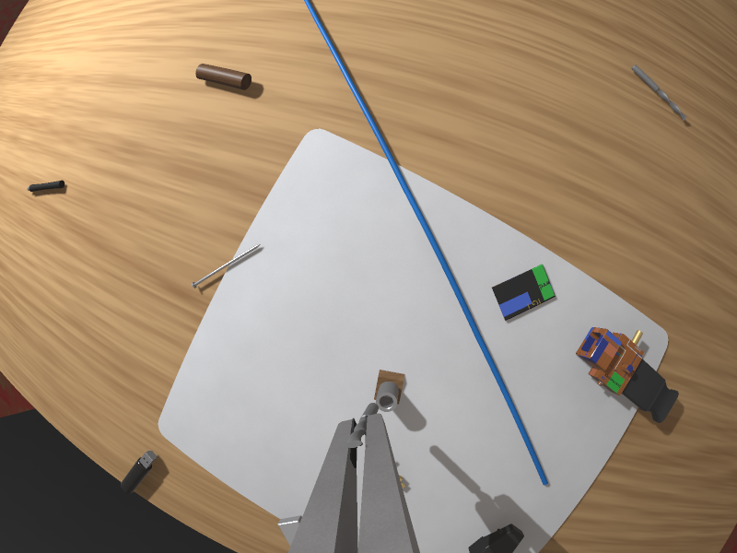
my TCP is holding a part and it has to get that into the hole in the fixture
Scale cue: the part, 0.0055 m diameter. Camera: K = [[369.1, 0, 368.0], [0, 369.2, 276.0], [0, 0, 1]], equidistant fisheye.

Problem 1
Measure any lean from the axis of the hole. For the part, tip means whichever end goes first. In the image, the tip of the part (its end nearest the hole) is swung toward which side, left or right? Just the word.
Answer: right

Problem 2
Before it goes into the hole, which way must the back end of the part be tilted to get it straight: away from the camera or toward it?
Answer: The back end must be tilted 12° away from the camera.

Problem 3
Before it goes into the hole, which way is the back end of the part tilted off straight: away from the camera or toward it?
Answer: The back end is tilted 12° toward the camera.

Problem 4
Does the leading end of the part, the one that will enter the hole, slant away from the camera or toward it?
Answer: away

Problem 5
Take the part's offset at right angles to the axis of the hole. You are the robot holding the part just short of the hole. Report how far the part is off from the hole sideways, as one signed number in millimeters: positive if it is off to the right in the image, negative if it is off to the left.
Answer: -6.0 mm

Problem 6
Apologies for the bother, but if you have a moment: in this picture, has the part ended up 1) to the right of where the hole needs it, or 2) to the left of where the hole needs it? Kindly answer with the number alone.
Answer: 2

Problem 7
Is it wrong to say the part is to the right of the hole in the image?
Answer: Yes

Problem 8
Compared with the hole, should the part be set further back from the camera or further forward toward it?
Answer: Further back

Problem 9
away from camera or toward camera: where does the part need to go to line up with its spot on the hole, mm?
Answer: away from camera, 3.0 mm
